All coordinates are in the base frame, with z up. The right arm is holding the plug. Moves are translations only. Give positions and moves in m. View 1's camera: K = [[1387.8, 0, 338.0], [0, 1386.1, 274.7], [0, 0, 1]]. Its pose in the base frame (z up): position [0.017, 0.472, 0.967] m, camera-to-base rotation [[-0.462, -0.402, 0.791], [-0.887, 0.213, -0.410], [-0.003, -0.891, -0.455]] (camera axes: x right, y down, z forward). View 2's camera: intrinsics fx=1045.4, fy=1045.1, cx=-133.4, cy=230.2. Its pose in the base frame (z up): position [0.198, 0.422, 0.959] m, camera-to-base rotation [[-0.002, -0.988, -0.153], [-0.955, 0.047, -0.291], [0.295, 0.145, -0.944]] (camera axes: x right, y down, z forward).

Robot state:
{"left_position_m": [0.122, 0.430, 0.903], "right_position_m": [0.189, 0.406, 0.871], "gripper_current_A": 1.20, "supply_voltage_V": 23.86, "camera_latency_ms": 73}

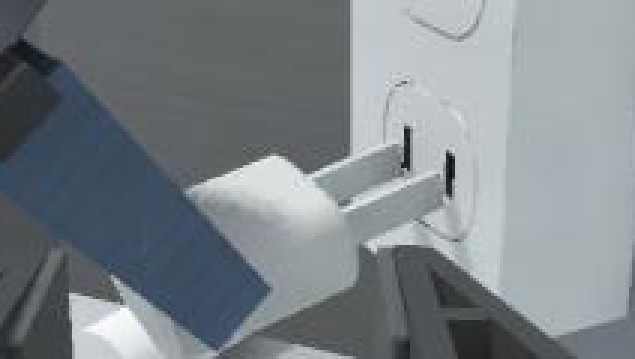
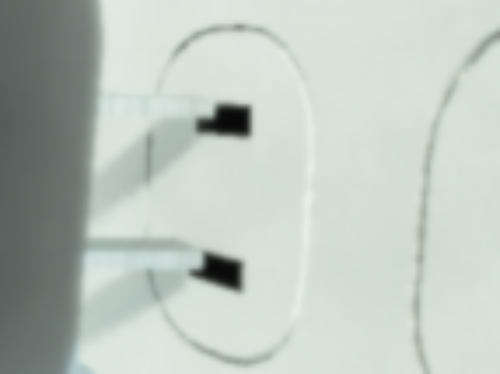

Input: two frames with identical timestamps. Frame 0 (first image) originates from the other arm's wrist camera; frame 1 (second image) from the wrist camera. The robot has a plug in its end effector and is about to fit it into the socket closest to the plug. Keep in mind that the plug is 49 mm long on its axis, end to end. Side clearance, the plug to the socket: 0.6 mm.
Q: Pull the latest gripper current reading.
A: 1.20 A
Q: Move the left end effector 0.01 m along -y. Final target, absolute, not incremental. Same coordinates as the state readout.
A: [0.122, 0.420, 0.903]
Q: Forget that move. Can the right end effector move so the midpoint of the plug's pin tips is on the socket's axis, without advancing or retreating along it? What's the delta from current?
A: [-0.001, 0.000, 0.002]
